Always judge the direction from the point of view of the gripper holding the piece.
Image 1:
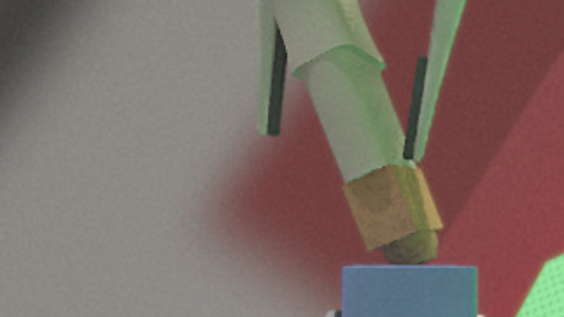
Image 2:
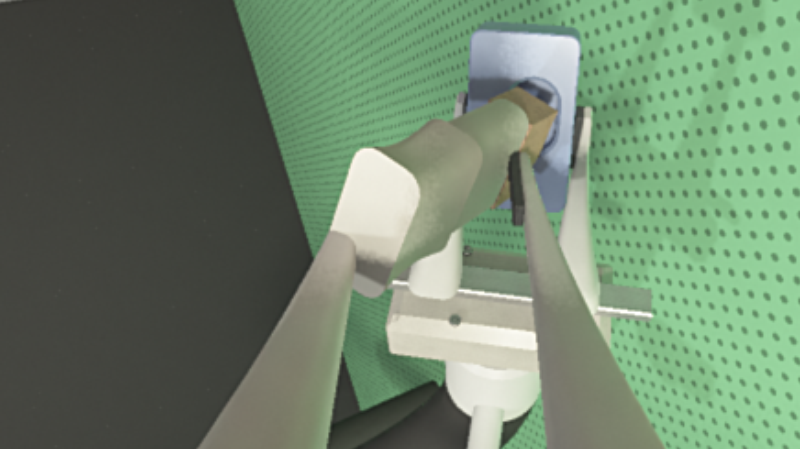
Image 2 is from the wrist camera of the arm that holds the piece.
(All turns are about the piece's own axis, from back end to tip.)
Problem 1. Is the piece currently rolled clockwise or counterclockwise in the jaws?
clockwise
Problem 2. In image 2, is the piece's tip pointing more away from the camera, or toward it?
away
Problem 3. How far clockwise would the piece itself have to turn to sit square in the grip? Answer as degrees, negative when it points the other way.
-21
